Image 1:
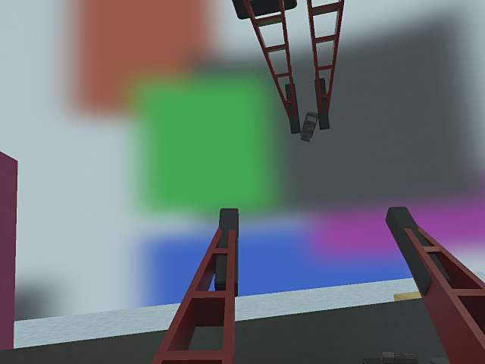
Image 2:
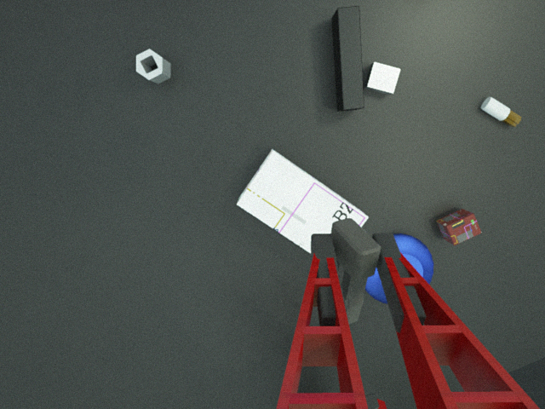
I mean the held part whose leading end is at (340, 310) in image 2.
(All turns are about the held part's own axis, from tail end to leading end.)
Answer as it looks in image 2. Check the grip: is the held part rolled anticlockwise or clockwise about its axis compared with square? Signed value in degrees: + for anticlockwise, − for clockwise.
24
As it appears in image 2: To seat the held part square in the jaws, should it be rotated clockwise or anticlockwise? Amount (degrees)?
clockwise, 24°
